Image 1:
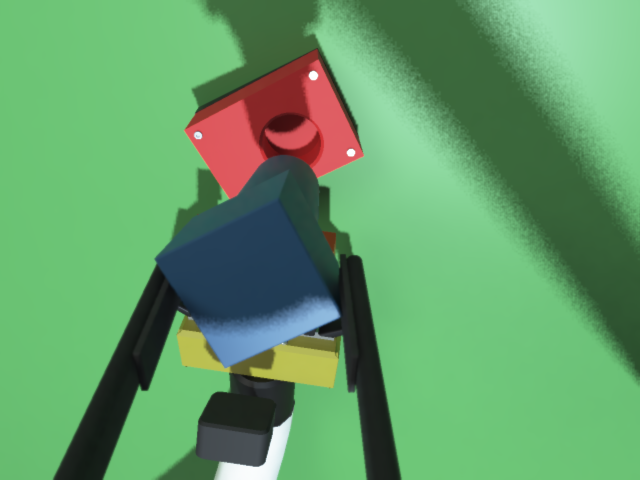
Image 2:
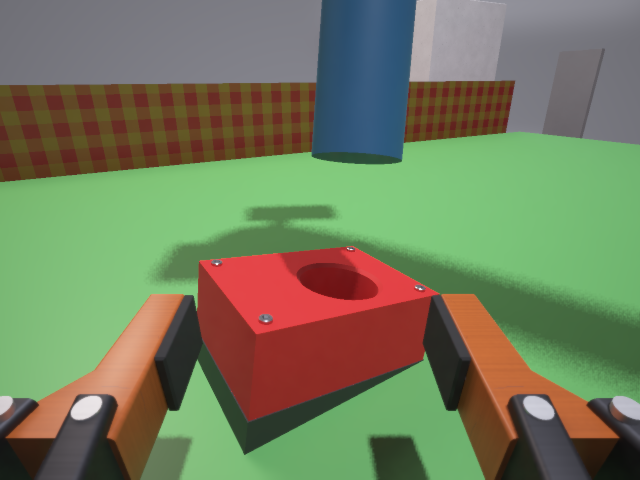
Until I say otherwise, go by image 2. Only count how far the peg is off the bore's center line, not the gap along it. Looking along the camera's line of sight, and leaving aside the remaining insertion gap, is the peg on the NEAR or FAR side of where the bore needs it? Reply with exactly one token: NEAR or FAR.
NEAR
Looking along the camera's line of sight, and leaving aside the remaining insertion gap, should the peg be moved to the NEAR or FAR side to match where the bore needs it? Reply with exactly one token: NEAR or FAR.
FAR
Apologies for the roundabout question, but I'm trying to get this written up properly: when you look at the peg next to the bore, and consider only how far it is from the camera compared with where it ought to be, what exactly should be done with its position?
Move it farther from the camera
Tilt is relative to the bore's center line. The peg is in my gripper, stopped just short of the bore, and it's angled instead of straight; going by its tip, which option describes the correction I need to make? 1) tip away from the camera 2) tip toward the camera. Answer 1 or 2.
1
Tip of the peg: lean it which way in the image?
Left
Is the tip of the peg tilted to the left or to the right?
The tip is tilted to the right.
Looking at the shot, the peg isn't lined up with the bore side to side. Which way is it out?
Left
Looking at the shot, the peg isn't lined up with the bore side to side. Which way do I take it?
Right
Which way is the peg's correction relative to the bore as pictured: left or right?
Right
